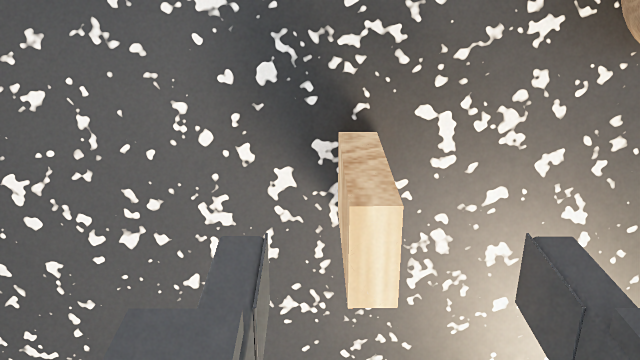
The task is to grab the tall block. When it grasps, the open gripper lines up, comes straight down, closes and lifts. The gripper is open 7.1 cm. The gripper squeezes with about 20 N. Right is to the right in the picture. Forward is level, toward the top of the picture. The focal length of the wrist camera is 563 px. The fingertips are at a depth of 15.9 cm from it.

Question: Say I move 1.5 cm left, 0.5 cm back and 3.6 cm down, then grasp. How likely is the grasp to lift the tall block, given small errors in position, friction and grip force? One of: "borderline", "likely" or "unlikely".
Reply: likely
